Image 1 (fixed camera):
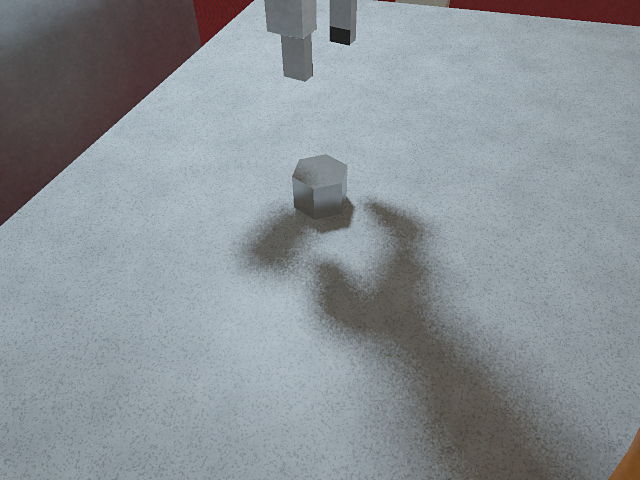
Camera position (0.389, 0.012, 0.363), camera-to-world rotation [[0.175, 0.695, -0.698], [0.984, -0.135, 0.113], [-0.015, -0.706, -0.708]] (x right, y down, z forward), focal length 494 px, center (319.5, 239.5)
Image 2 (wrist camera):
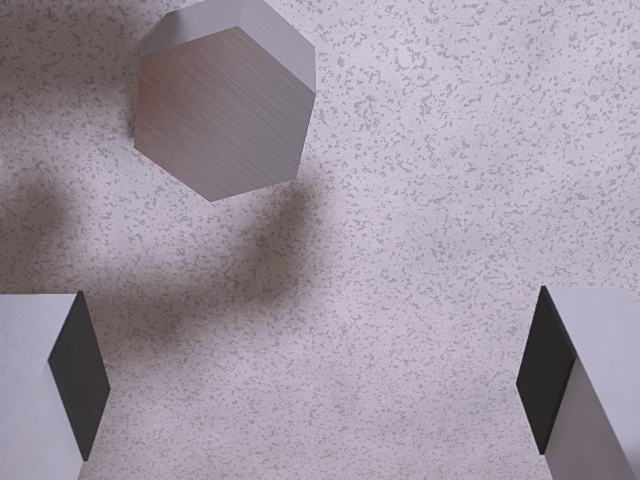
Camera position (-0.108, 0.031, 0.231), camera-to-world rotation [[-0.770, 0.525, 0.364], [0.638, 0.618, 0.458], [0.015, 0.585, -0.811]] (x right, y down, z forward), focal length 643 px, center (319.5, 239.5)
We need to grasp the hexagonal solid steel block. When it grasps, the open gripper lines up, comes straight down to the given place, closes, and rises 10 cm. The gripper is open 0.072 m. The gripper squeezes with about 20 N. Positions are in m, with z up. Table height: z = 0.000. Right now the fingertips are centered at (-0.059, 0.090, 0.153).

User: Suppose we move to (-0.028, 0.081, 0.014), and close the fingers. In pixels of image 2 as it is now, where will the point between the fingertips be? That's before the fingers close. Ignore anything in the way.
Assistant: (226, 87)

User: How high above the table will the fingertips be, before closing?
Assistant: 0.014 m

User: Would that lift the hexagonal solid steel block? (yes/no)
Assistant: yes

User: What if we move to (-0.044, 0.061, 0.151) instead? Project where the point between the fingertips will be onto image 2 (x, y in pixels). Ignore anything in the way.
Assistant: (118, 273)
